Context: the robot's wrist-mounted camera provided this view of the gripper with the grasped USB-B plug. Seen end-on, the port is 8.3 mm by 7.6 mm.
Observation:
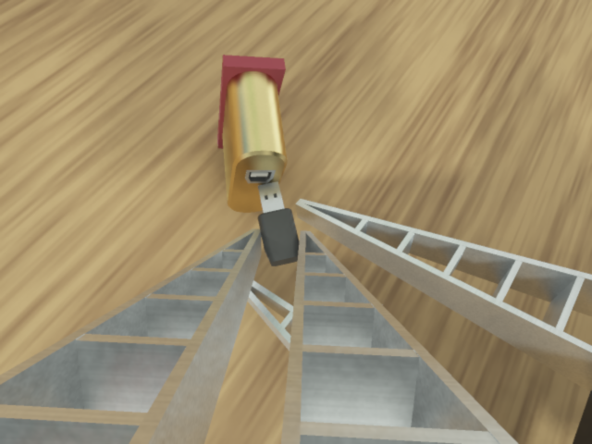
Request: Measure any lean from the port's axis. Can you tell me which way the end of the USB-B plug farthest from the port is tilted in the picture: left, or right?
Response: Right

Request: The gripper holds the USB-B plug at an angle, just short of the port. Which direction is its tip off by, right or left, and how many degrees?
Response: Left, 6 degrees

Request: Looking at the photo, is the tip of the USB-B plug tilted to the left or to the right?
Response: To the left.

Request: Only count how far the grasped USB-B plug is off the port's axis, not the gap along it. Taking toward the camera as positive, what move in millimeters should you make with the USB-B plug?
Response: 8 mm

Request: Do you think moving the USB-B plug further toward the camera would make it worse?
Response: No

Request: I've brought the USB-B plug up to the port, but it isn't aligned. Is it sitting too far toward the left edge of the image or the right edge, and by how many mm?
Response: The right edge, 3 mm

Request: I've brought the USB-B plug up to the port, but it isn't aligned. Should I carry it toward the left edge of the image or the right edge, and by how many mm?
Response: The left edge, 3 mm

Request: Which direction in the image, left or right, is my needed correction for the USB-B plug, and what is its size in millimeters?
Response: Left, 3 mm

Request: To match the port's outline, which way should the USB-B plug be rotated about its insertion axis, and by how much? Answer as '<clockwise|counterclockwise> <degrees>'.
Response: clockwise 13

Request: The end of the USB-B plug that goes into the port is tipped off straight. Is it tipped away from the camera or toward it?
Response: toward

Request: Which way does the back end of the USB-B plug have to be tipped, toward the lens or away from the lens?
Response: Toward the lens
